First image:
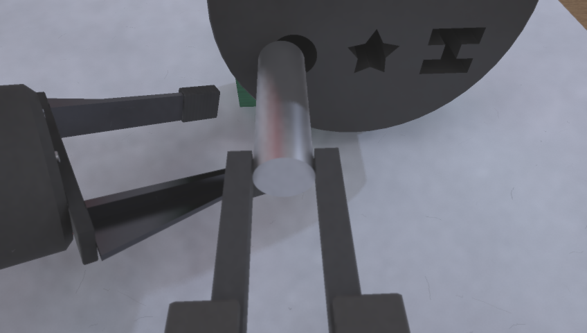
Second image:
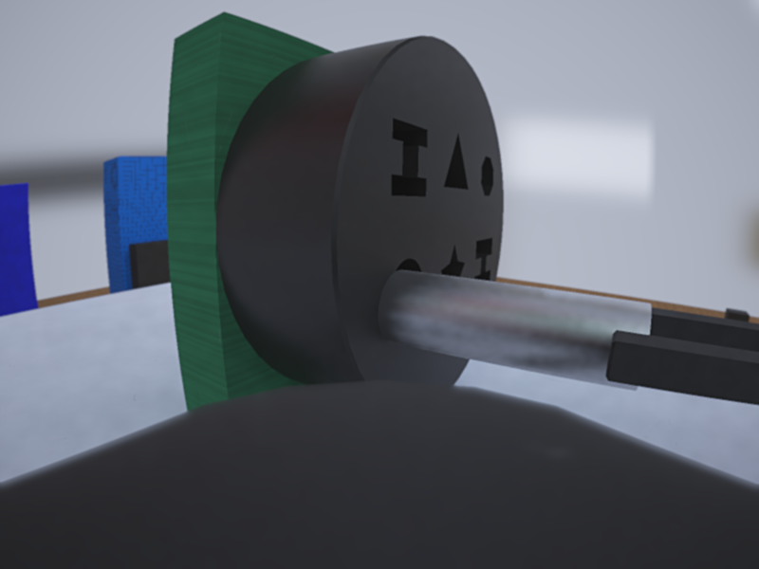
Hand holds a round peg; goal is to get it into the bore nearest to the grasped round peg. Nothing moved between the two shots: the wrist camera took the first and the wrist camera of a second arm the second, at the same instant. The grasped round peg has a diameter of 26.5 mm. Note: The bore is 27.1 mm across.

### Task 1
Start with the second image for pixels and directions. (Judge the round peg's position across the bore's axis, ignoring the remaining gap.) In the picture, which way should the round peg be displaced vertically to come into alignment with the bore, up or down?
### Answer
Up

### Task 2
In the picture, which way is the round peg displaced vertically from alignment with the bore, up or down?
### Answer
Down

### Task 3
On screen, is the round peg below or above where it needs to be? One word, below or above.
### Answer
below

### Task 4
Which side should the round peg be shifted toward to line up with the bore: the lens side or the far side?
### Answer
the far side
